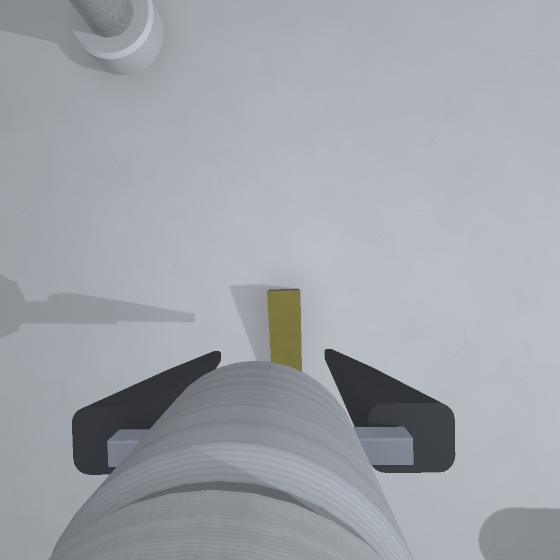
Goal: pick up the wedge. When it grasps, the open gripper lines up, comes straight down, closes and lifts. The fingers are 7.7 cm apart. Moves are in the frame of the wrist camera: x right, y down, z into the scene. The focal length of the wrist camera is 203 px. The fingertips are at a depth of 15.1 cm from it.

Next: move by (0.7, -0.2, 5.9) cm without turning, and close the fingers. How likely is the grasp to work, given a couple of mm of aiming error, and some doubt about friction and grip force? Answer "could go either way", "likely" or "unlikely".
could go either way

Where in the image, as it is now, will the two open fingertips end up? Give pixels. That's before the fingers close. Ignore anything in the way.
(244, 332) and (319, 331)

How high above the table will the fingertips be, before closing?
1.9 cm

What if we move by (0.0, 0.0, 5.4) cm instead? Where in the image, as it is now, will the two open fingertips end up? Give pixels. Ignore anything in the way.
(236, 336) and (312, 334)

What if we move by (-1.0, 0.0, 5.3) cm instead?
(226, 336) and (302, 335)

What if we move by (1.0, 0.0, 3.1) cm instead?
(241, 343) and (327, 341)

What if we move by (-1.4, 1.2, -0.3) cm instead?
(201, 373) and (306, 372)

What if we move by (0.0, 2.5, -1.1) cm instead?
(216, 398) and (328, 397)

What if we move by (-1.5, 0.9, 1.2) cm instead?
(206, 362) and (302, 360)

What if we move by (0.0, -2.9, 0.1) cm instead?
(221, 317) and (324, 315)
